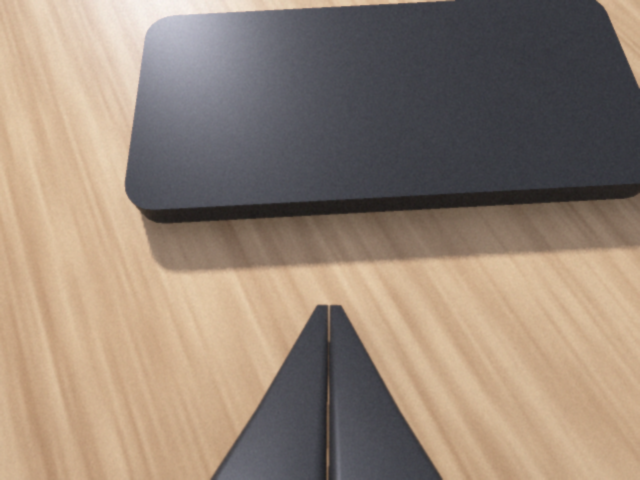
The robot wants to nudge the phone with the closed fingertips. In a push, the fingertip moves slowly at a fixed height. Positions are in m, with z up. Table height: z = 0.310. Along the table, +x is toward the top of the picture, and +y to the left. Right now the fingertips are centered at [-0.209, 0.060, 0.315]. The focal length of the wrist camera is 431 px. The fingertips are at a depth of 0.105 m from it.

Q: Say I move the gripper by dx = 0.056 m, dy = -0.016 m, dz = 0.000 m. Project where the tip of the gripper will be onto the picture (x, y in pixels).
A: [381, 124]

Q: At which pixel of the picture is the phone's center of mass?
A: [383, 100]

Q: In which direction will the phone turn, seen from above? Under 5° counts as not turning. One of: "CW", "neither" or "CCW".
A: neither

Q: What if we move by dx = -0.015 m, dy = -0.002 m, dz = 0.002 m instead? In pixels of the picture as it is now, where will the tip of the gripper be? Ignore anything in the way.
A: [338, 376]
